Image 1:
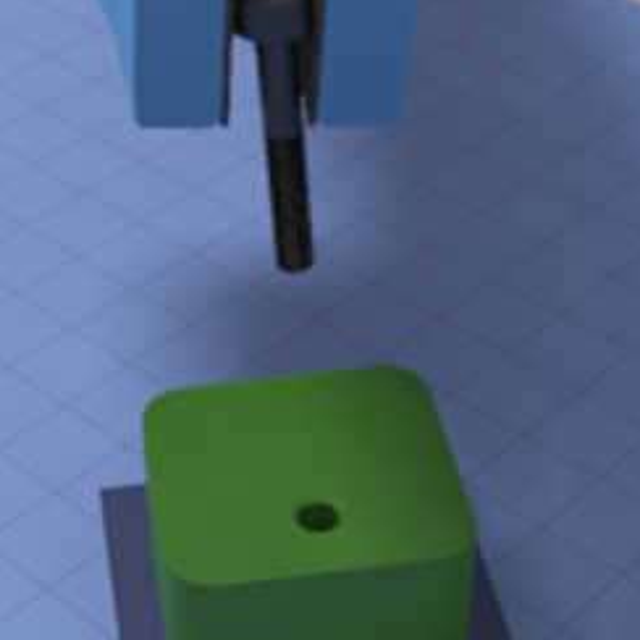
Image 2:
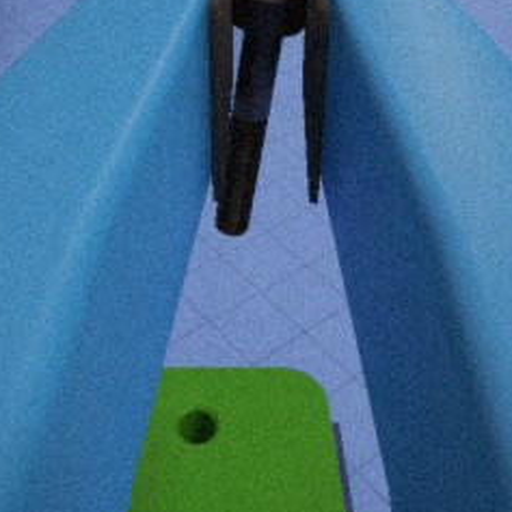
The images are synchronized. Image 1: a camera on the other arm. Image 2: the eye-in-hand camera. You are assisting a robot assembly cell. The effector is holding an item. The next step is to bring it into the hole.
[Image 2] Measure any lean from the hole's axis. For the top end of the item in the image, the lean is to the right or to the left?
right
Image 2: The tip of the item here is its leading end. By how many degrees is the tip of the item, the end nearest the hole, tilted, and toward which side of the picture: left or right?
4° to the left
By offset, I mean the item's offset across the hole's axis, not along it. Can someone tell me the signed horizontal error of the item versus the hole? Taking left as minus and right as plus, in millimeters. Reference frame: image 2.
+3 mm
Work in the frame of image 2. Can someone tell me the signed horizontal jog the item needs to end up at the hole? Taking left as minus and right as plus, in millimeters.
-3 mm
